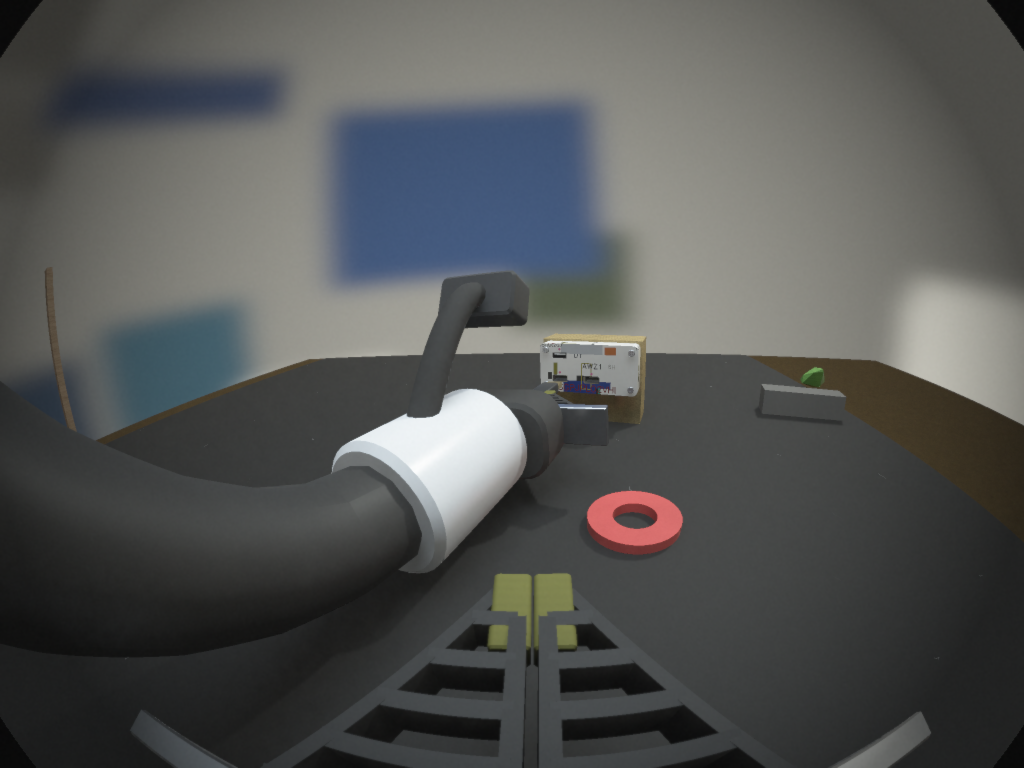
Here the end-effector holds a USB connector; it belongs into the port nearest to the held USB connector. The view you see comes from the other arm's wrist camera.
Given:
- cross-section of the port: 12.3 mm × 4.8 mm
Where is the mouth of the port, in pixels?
(560, 378)
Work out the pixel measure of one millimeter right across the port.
1.1
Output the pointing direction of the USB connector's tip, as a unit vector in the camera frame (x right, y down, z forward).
[0.42, -0.25, 0.87]
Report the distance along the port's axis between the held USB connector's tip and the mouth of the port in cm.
1.0 cm
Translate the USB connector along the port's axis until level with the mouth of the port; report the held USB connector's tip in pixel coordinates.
(558, 381)
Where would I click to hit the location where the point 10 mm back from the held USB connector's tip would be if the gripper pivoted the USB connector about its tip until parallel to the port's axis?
(551, 387)
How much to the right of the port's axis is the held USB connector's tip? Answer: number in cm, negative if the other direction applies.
-0.1
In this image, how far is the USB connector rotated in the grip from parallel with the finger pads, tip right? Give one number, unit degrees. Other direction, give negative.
0.3
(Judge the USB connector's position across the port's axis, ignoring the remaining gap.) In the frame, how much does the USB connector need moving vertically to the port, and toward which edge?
3 mm, toward the top edge
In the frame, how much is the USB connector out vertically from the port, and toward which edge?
3 mm, toward the bottom edge
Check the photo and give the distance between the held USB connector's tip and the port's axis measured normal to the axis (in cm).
0.3 cm
